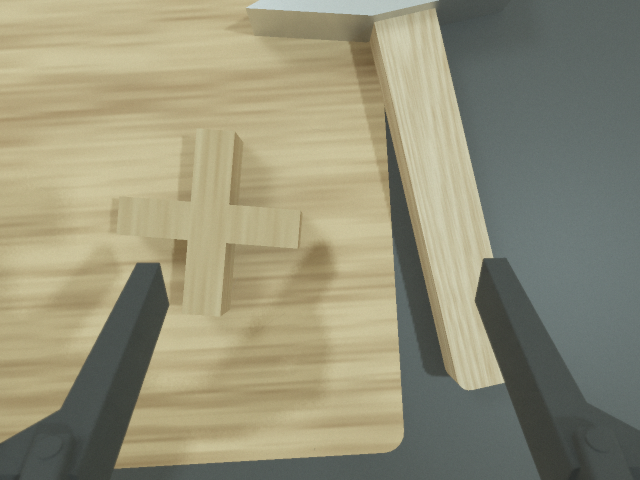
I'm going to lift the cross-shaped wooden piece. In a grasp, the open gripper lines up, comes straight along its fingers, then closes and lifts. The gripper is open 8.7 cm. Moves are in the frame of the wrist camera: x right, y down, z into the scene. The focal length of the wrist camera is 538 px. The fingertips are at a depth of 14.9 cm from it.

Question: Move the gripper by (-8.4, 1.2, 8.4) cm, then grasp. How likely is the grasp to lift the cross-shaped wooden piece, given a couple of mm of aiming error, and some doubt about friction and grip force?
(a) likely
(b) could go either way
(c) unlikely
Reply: c
